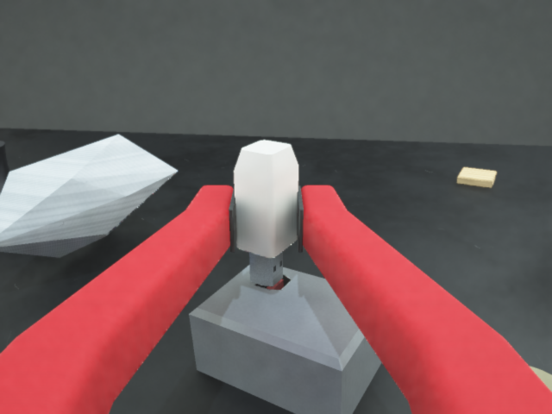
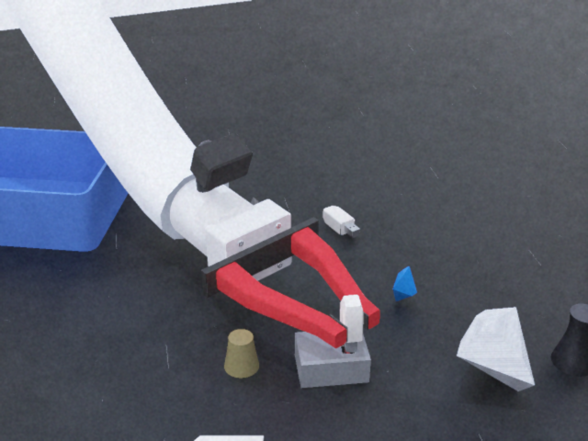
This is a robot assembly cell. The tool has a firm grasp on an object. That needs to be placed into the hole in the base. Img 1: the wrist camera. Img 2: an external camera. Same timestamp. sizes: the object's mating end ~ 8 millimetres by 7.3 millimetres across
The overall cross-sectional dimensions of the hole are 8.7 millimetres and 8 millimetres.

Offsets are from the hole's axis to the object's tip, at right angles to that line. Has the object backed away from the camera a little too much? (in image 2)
Yes
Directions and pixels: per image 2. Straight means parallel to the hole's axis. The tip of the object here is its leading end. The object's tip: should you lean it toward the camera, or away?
toward
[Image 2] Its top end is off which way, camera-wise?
Toward the camera.
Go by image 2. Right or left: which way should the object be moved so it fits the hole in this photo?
left
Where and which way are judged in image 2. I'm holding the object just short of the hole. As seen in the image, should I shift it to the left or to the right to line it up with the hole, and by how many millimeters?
To the left, 2.1 mm
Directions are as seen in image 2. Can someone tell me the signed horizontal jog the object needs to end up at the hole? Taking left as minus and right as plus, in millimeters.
-2.1 mm
